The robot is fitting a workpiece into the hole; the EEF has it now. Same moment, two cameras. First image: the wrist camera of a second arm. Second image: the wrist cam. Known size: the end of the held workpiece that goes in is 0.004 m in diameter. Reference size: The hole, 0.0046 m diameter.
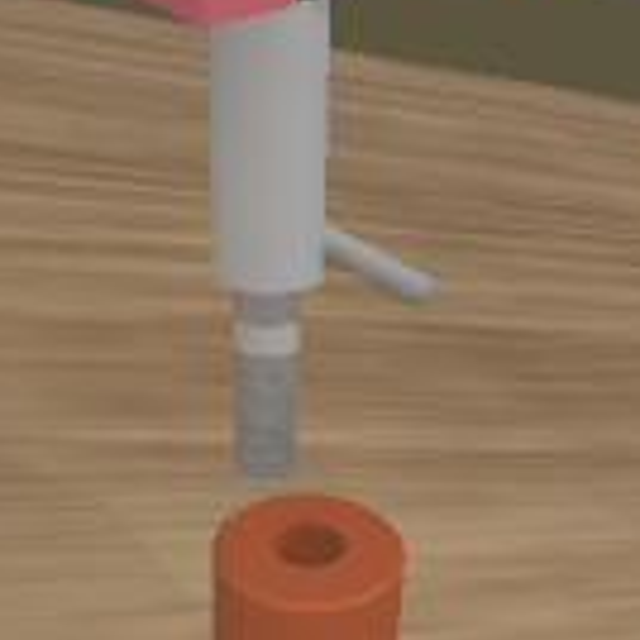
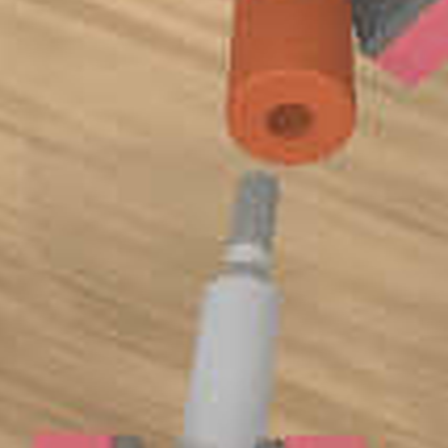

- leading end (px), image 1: (265, 466)
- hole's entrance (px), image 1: (308, 544)
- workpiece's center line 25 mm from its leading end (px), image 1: (269, 77)
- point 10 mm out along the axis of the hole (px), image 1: (314, 404)
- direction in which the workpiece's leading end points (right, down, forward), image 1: [-0.02, 0.91, 0.42]
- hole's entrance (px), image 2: (290, 121)
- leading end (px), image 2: (259, 184)
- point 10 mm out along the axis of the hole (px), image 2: (289, 199)
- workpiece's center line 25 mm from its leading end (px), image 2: (225, 419)
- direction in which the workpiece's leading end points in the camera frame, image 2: [0.15, -0.76, 0.64]
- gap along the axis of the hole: 0.8 mm
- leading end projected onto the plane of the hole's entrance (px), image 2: (259, 178)
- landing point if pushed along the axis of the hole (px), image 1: (265, 477)

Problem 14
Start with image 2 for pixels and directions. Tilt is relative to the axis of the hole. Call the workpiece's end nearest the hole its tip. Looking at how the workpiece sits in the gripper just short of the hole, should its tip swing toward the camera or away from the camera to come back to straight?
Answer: Its tip should swing 6.0° away from the camera.

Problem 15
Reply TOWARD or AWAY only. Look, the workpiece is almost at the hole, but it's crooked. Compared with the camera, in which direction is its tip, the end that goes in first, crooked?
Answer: TOWARD

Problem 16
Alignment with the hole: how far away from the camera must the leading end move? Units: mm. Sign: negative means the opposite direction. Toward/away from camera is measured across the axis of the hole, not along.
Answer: -7.4

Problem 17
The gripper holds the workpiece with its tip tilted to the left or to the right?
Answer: The tip is tilted to the right.

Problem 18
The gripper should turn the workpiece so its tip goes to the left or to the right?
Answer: So the tip goes to the left.

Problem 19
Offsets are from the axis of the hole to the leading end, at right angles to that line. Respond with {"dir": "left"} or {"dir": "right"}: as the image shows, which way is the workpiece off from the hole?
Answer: {"dir": "left"}

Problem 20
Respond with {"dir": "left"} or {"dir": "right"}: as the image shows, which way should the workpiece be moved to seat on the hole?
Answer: {"dir": "right"}

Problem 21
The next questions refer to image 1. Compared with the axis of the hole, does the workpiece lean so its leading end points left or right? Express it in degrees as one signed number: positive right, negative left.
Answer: 0.6
